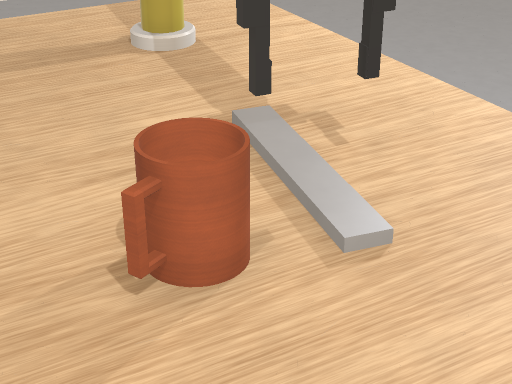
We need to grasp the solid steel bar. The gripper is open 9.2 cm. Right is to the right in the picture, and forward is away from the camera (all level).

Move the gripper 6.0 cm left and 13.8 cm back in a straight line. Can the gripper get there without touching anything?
No.
